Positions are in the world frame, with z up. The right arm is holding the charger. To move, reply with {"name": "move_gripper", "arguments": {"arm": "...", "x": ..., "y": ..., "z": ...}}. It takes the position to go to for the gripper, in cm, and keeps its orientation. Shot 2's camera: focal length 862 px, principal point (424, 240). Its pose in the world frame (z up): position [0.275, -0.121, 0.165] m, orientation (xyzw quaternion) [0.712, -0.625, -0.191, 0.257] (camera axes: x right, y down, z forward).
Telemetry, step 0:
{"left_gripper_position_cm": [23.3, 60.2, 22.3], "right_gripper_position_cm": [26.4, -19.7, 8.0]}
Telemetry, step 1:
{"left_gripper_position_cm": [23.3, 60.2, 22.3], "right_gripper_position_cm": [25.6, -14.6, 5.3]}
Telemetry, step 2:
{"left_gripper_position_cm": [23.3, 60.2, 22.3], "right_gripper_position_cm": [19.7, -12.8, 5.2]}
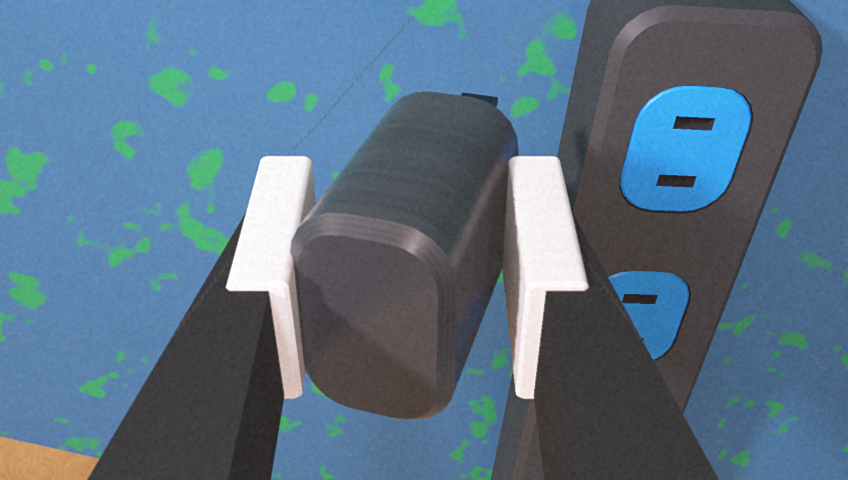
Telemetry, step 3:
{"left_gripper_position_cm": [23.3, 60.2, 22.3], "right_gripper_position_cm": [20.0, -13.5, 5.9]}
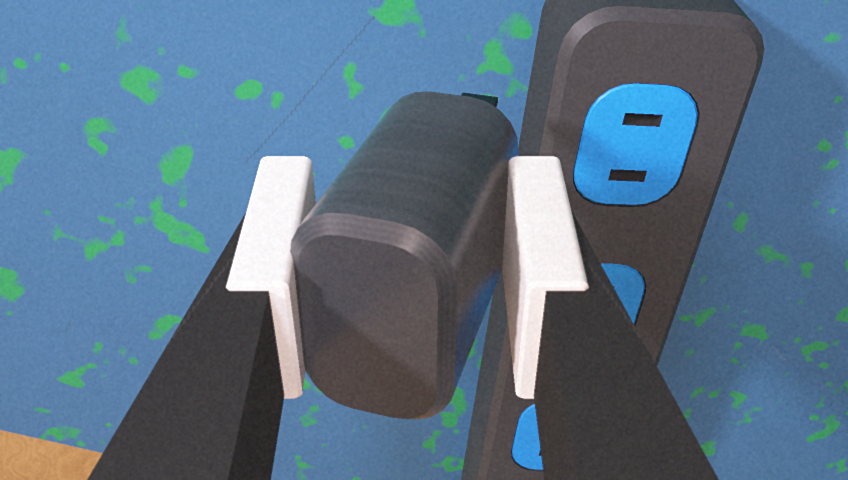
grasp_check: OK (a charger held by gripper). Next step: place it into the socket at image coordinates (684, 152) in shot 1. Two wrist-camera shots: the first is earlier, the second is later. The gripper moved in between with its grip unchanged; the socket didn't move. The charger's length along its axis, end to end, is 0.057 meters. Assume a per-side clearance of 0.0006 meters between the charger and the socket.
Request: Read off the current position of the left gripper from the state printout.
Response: [23.3, 60.2, 22.3]
